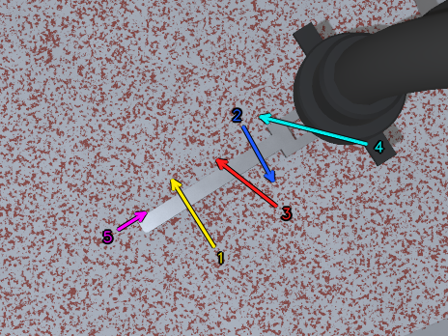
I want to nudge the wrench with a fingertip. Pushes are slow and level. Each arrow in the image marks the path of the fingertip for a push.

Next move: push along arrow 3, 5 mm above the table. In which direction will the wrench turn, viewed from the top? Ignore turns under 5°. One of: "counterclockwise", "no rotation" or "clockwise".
no rotation

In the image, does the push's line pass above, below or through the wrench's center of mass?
Through it

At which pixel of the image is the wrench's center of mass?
(233, 169)

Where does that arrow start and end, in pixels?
From (275, 205) to (217, 160)
